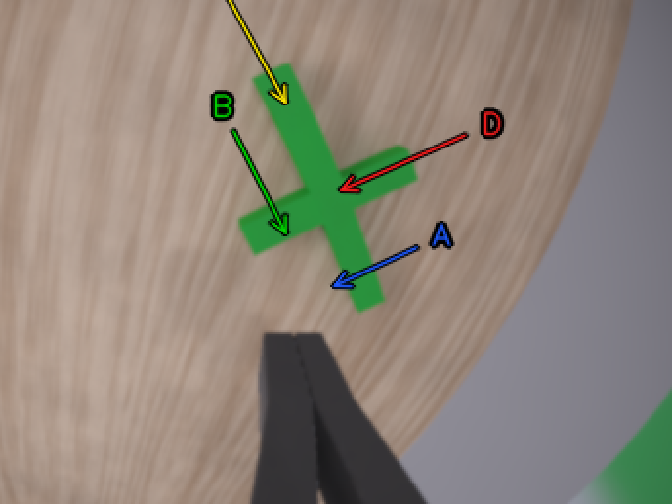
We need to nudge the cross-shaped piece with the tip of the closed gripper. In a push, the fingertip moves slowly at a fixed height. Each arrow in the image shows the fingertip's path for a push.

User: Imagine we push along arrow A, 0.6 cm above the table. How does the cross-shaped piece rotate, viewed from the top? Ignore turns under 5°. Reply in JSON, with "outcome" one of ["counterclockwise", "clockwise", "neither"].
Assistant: {"outcome": "clockwise"}

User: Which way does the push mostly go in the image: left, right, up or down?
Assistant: left

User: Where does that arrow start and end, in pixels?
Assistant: From [416, 247] to [334, 285]
